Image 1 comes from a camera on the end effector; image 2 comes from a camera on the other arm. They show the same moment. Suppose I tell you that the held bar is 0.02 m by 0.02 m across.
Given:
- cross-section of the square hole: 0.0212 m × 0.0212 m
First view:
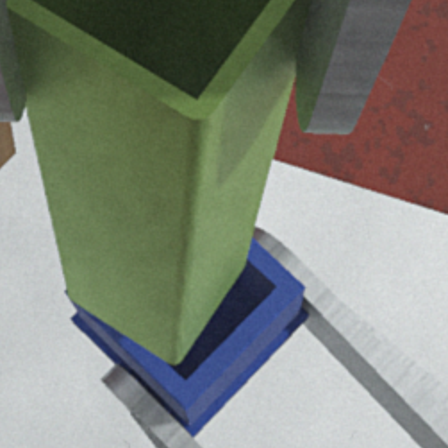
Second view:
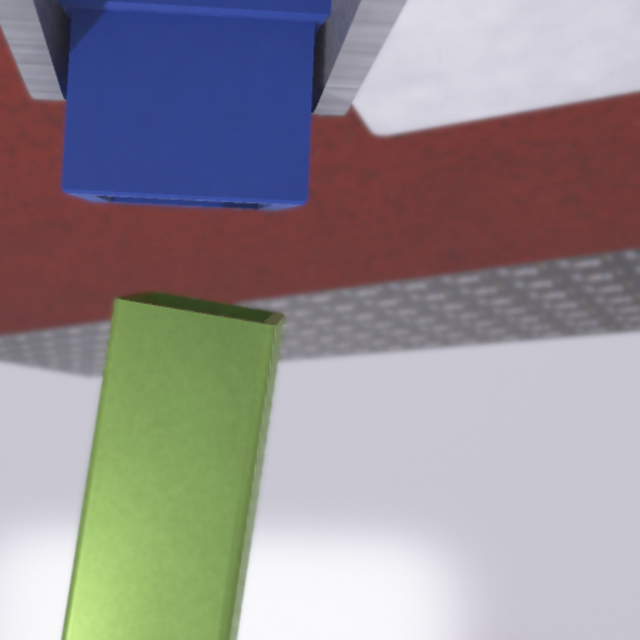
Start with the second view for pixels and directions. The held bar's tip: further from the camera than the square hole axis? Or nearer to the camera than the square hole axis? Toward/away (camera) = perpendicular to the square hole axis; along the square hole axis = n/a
further
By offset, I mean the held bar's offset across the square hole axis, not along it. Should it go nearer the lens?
Yes
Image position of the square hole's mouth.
(184, 203)
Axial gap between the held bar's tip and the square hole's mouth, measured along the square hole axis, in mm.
13.4 mm
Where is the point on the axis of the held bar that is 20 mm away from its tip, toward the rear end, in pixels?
(182, 459)
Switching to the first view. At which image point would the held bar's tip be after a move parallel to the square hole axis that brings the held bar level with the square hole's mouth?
(162, 297)
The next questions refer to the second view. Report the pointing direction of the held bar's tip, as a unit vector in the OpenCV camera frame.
[0.15, -0.99, 0.06]
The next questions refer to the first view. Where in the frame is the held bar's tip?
(157, 277)
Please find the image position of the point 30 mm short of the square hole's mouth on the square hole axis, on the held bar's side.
(175, 237)
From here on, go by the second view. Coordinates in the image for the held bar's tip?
(206, 306)
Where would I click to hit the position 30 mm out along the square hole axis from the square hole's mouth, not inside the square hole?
(172, 436)
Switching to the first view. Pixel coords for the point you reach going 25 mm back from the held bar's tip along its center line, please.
(158, 216)
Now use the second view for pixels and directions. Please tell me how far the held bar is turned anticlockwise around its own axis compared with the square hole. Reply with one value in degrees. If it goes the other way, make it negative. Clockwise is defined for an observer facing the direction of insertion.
11
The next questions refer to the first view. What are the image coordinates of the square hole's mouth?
(184, 288)
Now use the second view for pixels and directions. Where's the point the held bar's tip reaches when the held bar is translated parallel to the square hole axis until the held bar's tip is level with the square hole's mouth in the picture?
(211, 204)
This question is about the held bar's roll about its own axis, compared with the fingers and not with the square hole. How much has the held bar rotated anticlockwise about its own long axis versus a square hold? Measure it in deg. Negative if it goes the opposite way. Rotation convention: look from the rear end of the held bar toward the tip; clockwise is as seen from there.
-32
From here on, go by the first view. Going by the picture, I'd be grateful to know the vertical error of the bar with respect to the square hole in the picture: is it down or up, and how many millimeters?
Down, 1.4 mm
